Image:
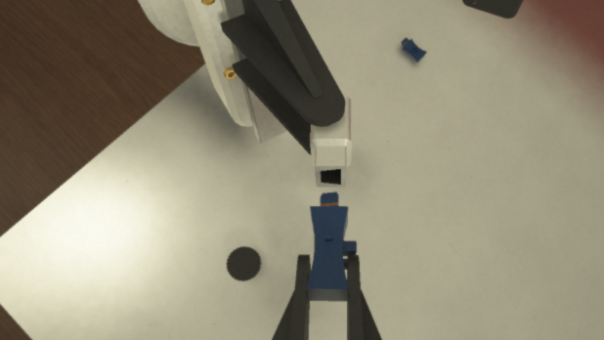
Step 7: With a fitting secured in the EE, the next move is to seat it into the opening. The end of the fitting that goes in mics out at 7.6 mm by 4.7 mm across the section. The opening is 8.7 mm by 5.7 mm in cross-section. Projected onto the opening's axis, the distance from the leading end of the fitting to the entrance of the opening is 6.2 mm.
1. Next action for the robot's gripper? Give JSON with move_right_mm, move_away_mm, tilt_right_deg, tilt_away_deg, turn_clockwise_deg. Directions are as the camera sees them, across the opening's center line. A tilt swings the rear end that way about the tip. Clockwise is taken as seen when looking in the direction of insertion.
{"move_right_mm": 0.2, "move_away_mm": 0.0, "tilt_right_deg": 0, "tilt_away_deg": 0, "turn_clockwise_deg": 0}
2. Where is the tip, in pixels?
(329, 197)
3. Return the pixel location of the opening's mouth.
(330, 176)
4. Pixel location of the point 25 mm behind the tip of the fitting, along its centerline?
(327, 292)
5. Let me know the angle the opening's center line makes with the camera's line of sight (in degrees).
60.0°
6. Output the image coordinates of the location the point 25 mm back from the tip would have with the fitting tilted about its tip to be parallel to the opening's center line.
(328, 293)
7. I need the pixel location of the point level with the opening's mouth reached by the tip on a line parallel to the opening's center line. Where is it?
(330, 176)
